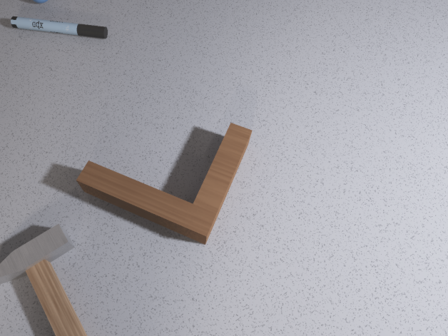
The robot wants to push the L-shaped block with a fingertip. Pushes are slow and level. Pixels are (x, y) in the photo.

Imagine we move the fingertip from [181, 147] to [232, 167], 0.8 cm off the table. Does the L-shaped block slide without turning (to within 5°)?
No
